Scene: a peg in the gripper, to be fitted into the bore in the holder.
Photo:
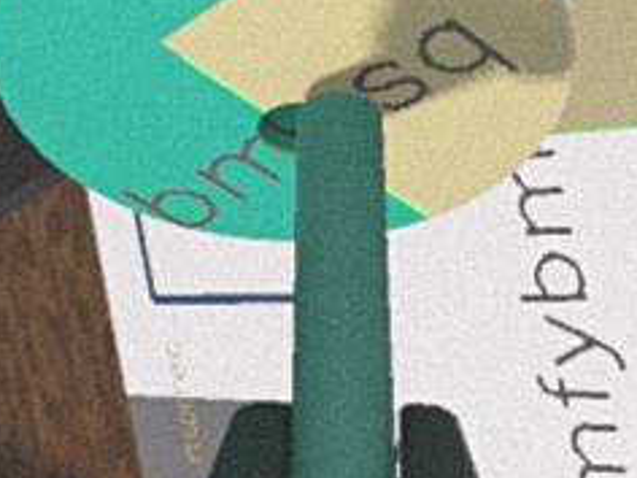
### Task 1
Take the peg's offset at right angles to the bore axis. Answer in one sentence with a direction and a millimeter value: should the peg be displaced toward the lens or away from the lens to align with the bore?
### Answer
It should be displaced 3.8 mm away from the lens.

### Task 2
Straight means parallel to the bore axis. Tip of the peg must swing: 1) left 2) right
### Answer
2

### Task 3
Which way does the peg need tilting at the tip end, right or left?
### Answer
Right

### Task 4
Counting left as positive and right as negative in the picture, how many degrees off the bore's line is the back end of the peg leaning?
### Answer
-2°

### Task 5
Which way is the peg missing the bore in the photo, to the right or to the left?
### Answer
It's missing it to the right.

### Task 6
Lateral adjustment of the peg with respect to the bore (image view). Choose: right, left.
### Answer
Left
